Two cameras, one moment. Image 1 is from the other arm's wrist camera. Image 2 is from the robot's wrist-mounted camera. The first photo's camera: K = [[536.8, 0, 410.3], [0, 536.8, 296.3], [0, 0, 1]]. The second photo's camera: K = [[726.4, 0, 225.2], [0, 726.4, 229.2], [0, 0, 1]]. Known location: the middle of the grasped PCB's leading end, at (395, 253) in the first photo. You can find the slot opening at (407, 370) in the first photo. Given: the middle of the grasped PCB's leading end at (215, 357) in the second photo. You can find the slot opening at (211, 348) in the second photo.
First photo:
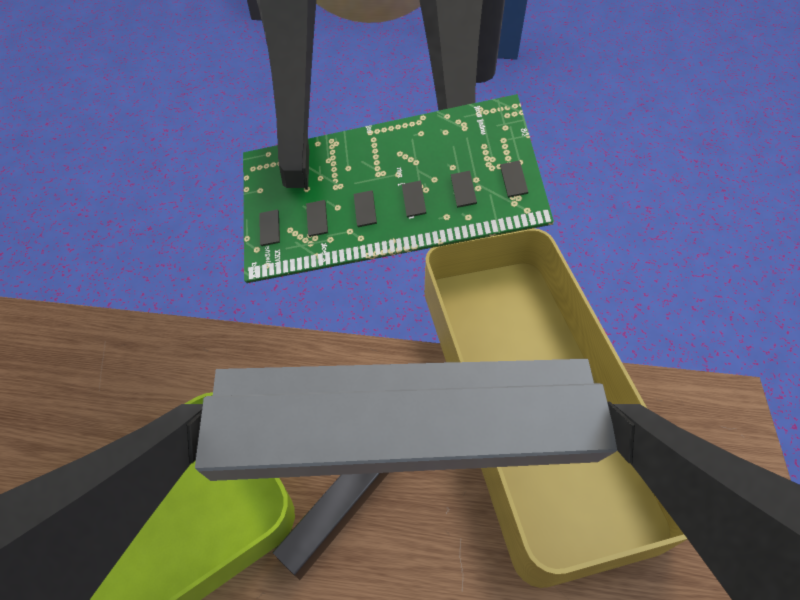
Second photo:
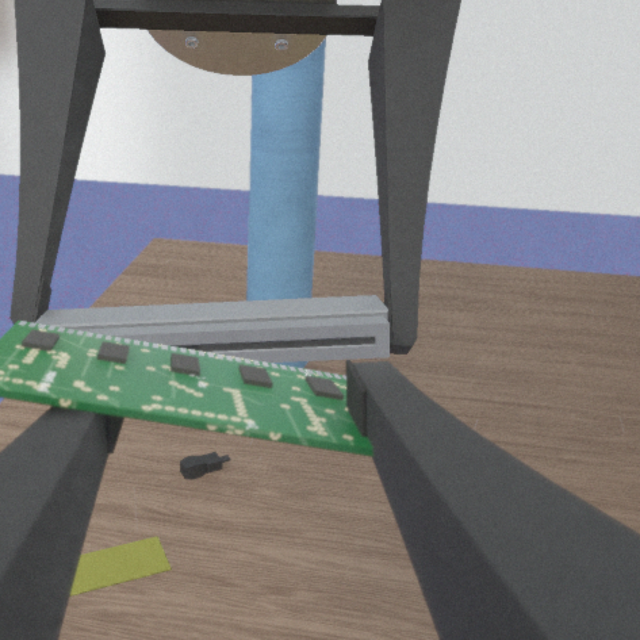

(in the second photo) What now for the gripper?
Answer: Tilt the grasped PCB's back end 4° left and 5° away from the camera, pivoting on its leading end. Roll it 14° counterclockwise, as seen from its back end. Move the grasped PCB 1 mm left and 8 mm away from the camera. Then push it straight in.

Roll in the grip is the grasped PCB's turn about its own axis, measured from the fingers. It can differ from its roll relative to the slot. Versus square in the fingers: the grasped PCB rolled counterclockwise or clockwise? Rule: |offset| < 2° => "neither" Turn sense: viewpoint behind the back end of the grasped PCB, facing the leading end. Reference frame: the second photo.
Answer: clockwise
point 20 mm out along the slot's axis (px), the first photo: (402, 302)
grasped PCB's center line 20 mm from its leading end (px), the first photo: (387, 192)
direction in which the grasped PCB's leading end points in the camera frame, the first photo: [0.13, 0.90, -0.41]
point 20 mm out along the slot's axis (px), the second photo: (209, 375)
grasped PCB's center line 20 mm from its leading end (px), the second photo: (222, 383)
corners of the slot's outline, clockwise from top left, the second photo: (53, 352), (368, 337), (368, 344), (53, 359)
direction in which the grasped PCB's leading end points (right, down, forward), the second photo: [-0.08, -0.08, 0.99]
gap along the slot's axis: 31 mm
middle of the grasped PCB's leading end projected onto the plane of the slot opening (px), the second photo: (216, 318)
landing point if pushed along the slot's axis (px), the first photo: (401, 358)

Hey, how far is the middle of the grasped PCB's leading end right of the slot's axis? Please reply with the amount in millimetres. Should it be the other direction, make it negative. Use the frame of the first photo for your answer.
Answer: -1
